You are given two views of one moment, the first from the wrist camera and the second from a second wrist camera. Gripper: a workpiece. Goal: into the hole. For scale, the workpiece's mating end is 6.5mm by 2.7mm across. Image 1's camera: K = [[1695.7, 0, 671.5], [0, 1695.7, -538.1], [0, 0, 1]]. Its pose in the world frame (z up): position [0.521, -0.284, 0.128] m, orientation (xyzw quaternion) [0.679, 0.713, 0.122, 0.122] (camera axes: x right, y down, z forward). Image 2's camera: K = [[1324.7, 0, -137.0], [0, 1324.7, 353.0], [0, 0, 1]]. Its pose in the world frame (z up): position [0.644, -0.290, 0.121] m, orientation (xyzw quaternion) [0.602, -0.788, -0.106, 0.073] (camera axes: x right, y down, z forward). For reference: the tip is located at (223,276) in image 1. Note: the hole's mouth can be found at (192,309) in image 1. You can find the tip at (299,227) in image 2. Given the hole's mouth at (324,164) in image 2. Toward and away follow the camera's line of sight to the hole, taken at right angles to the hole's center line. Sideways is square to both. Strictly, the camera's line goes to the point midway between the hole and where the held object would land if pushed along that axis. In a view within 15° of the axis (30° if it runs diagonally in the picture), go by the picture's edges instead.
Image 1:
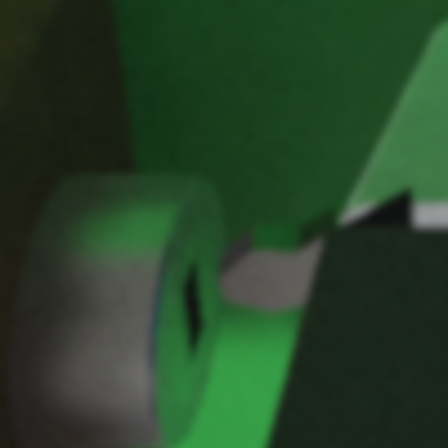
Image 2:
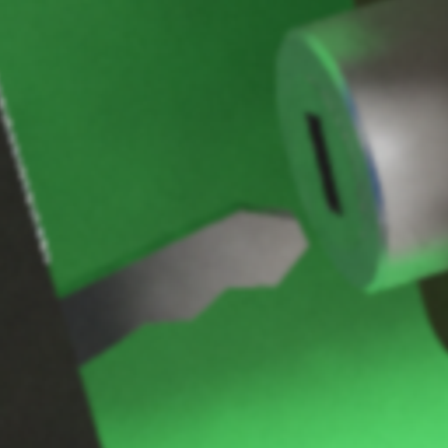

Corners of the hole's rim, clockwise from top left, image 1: (194,254), (203,328), (191,365), (181,290)
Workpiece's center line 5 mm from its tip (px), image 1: (289,257)
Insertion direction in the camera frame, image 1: [-1.00, 0.00, 0.01]
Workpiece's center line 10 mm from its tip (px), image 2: (165,290)
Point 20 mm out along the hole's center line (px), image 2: (42,253)
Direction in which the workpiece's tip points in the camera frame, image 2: [0.85, -0.42, -0.31]
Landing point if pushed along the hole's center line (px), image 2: (338,215)
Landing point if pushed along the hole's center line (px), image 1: (186,276)
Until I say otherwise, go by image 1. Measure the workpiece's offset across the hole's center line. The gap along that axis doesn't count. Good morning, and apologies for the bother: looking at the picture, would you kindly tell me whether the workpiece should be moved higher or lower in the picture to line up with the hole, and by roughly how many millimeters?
Lower, by 2.2 mm
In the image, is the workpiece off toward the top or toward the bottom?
Top
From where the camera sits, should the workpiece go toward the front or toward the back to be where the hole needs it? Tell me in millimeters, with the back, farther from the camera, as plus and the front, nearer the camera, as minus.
+2.9 mm
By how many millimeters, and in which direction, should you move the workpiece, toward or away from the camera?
2.9 mm away from the camera
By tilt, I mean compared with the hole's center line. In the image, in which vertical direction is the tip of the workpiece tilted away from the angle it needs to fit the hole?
Down
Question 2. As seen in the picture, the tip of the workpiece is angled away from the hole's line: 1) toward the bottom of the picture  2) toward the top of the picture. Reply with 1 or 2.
1
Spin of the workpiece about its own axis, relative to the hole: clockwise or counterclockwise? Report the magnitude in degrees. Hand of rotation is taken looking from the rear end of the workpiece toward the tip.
2° clockwise
